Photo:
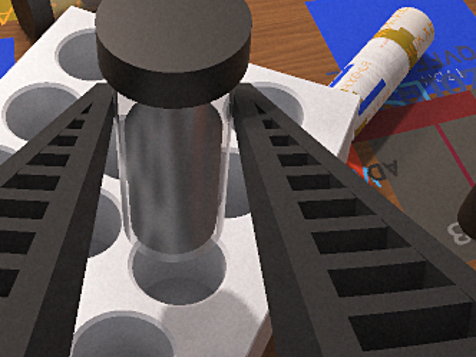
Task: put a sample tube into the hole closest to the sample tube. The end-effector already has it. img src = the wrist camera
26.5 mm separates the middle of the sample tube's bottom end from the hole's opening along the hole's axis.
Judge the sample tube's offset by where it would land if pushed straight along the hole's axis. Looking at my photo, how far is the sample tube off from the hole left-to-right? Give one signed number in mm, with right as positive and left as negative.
-1.6 mm
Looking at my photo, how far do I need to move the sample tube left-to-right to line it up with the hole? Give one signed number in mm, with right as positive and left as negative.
+1.6 mm
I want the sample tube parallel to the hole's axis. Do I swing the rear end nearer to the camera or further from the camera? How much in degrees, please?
0°
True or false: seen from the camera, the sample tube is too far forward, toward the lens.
True
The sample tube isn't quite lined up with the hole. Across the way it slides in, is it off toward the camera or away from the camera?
toward
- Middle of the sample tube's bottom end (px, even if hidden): (173, 223)
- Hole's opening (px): (179, 263)
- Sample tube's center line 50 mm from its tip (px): (173, 82)
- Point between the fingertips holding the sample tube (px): (173, 92)
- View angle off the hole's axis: 31°
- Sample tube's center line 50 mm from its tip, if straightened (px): (173, 82)
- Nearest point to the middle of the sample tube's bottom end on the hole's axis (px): (179, 209)
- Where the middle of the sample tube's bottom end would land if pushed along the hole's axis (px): (173, 276)
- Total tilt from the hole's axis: 0°
